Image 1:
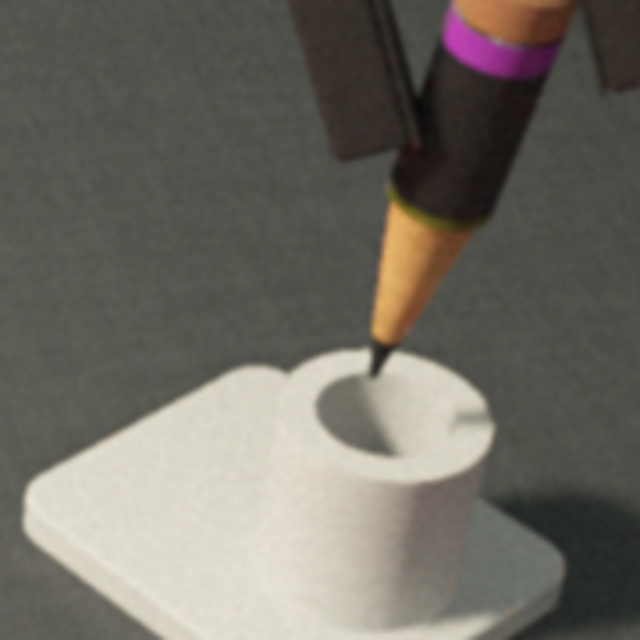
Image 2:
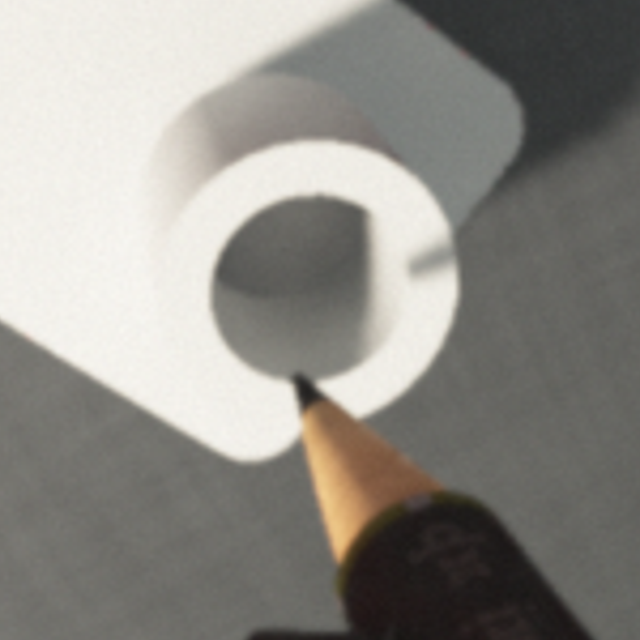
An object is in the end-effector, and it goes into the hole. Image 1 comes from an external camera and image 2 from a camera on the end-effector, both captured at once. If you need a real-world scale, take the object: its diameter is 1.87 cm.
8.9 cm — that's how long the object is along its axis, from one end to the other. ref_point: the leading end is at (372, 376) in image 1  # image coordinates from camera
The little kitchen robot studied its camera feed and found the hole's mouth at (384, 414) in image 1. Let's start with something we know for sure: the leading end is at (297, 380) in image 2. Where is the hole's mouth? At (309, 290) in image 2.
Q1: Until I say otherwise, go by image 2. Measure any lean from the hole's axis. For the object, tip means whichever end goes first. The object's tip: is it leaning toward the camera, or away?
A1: toward
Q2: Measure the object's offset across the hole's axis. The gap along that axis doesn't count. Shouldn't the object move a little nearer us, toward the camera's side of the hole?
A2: Yes
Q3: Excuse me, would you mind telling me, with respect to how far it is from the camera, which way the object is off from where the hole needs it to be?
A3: Too far from the camera
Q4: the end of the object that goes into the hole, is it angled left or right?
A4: left
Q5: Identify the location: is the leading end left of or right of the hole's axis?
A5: left
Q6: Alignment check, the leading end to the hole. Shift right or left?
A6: right
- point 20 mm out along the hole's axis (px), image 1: (401, 328)
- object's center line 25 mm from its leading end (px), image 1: (411, 272)
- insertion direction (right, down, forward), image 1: [0.00, 0.76, 0.64]
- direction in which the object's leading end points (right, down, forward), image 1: [-0.10, 0.69, 0.71]
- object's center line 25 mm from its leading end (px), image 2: (365, 484)
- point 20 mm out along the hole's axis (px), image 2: (338, 351)
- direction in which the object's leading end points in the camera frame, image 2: [-0.48, -0.42, 0.77]
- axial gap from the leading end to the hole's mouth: 13.1 mm
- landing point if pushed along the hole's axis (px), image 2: (281, 339)
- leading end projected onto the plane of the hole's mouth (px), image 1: (361, 431)
